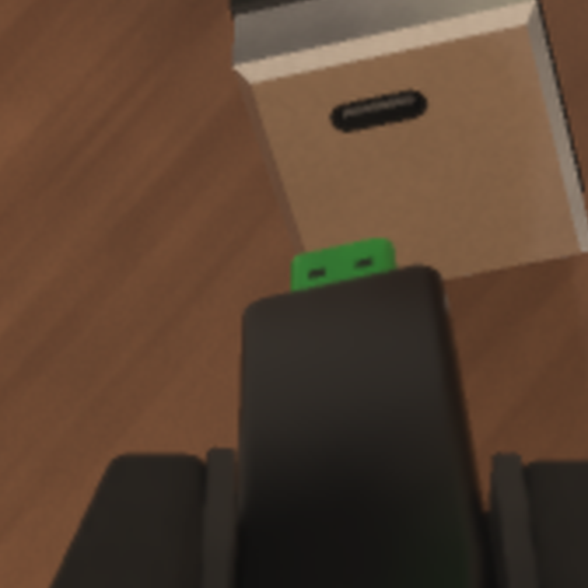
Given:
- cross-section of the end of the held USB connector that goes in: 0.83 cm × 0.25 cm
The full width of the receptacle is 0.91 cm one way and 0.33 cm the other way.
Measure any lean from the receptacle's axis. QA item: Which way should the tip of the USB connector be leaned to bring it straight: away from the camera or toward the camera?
The tip should be leaned 8° toward the camera.
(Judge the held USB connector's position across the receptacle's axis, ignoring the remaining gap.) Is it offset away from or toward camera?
Toward
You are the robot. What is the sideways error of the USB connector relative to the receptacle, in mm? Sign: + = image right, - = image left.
-3.8 mm
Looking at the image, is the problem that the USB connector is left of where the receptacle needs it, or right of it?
It's left of it.
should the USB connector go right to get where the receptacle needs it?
yes
